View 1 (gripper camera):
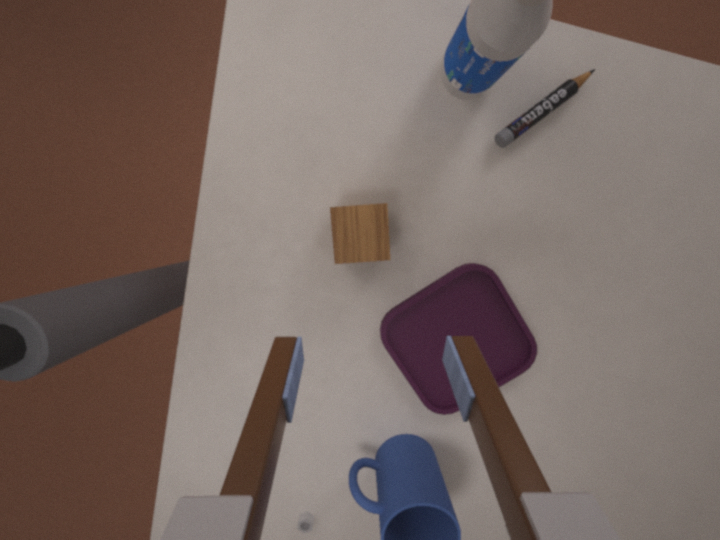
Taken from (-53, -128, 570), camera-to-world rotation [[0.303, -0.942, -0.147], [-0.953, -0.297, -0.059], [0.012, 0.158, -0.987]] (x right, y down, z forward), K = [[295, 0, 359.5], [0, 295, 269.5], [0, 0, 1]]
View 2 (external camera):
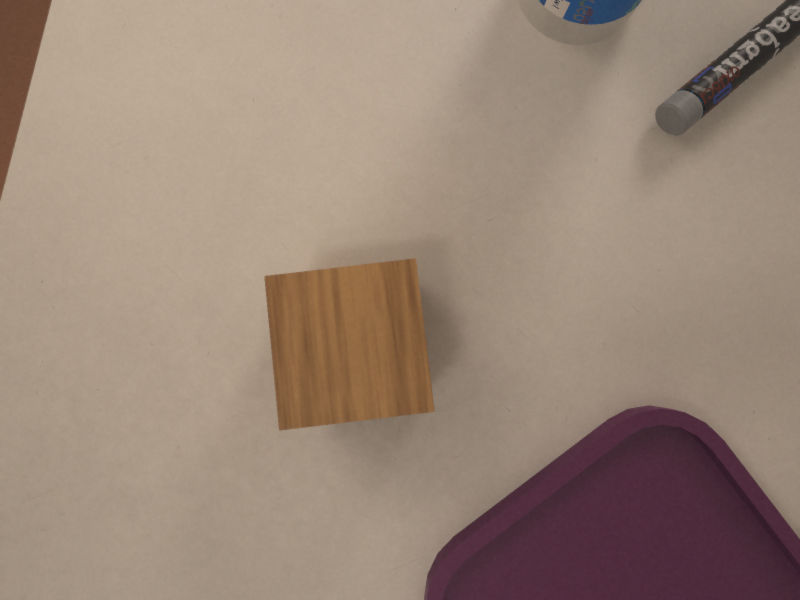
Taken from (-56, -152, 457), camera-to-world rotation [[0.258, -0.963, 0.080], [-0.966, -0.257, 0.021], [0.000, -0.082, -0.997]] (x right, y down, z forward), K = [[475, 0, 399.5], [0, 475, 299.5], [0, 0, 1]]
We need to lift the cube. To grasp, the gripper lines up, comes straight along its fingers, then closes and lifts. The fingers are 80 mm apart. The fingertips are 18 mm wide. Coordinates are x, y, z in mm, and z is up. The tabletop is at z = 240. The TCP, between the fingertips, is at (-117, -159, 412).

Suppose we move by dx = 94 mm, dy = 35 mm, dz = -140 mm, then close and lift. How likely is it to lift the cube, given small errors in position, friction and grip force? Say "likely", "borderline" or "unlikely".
borderline

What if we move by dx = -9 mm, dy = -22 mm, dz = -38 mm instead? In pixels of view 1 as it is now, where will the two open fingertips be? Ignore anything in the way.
(339, 345) and (453, 345)

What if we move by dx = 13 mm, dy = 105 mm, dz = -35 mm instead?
(164, 262) and (286, 262)
